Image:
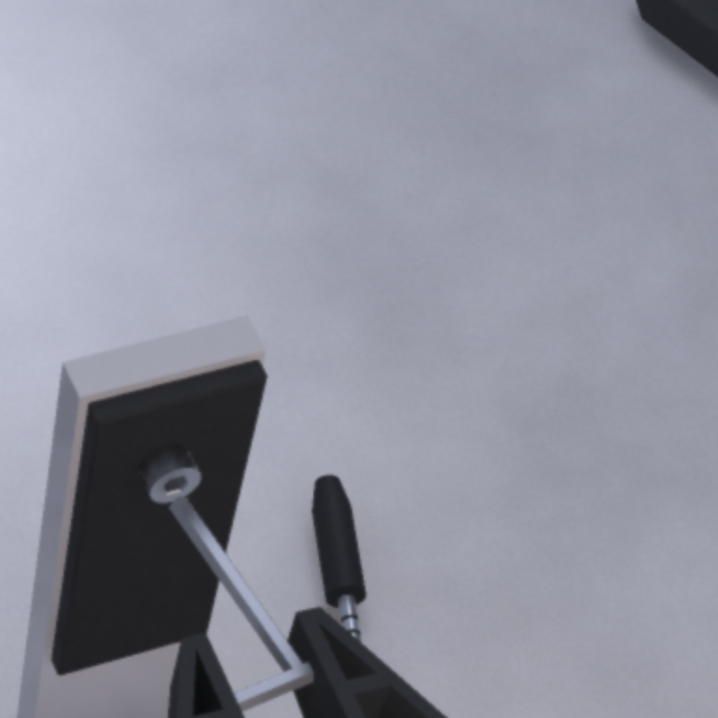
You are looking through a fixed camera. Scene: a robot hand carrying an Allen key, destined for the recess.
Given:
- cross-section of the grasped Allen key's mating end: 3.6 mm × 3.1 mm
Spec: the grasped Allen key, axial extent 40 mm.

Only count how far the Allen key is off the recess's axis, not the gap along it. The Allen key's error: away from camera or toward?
Away from the camera.

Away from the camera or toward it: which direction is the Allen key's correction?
Toward the camera.

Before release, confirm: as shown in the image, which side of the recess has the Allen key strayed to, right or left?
Left

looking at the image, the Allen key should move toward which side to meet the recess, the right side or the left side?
the right side

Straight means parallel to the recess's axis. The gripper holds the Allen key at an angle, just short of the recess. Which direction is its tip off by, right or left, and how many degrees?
Left, 8 degrees

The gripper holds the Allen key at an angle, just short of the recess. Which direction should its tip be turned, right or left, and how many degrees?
Right, 8 degrees

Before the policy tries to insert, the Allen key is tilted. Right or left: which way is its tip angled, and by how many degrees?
Left, 8 degrees
